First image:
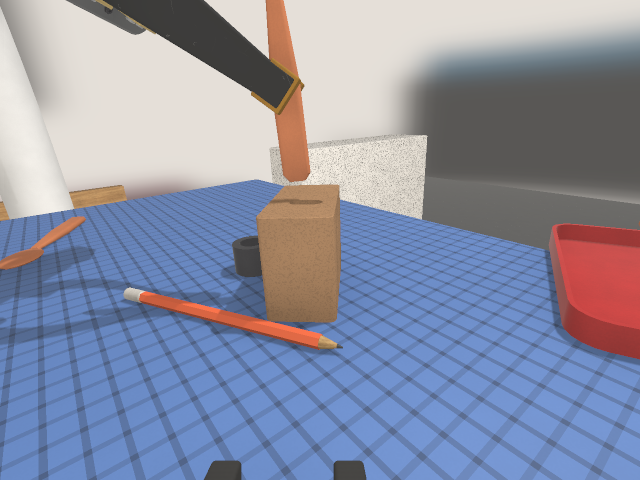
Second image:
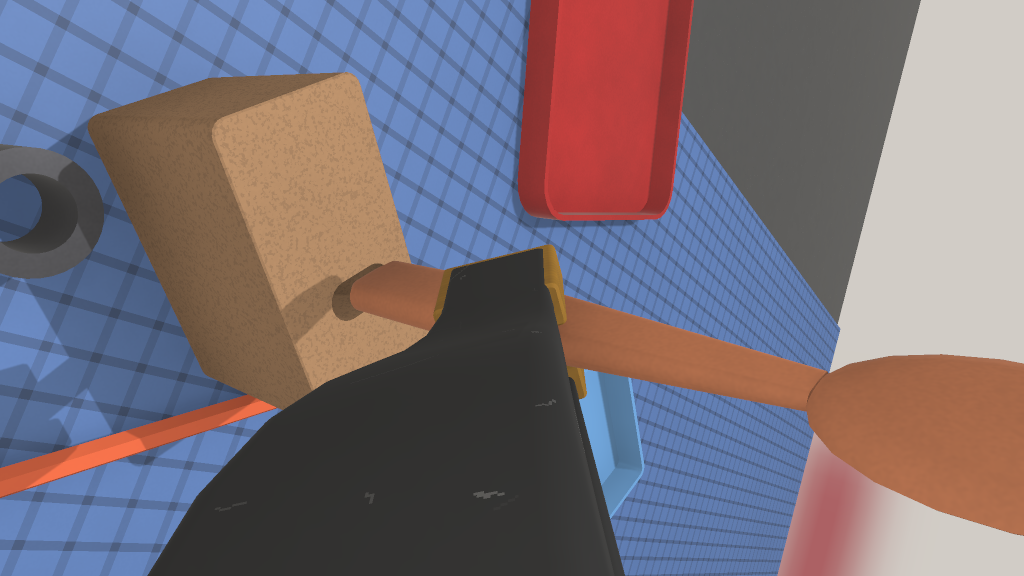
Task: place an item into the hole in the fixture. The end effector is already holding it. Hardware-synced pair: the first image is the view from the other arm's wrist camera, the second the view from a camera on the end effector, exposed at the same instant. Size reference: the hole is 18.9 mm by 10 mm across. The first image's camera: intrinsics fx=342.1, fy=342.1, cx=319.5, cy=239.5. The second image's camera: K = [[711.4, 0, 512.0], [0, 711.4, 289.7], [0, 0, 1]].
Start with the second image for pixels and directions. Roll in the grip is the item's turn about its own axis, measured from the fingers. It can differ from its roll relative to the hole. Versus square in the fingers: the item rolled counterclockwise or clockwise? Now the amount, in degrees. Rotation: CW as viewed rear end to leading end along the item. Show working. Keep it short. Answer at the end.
Across its leading end, its midline runs from [365, 274] to [371, 291]
Square in the fingers, that would run from [365, 274] to [371, 291]
So it's rolled about 0°
Final answer: 0 deg

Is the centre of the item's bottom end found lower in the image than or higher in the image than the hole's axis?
higher

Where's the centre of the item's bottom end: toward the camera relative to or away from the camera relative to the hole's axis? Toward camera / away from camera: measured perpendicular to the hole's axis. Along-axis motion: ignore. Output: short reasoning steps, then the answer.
The second image: leading end at [368, 283], hole at [362, 291]
The first image: leading end at [297, 180], hole at [305, 202]
Let g be the gap along the axis, d the offset away from the second image's camera, and s the offset downward in the second image
s ≈ -2.3 mm
In the second image it looks 0.8 mm out along the axis: 0.65 g + 0.76 d + 0.01 s = 0.8
In the first image it looks 12.4 mm out along the axis: 0.97 g - 0.18 d - 0.16 s = 12.4
Solving: g = 10.9 mm, d = -8.2 mm
Final answer: toward

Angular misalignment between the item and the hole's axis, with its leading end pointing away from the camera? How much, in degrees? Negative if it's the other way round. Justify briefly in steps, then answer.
If it were straight, the item would be seen about 41° from end-on
It's seen about 36° from end-on
Its rear end leans 41 - 36 = 5° toward the camera, so its leading end points away from the camera
Final answer: 5

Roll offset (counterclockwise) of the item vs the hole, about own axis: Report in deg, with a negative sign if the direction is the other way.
1
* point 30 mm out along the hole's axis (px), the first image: [302, 147]
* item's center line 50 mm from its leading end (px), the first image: [285, 87]
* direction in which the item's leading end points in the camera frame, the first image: [0.11, 0.95, 0.29]
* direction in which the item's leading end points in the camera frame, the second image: [-0.72, -0.15, 0.68]
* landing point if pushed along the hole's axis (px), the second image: [338, 275]
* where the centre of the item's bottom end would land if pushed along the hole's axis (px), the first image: [298, 199]
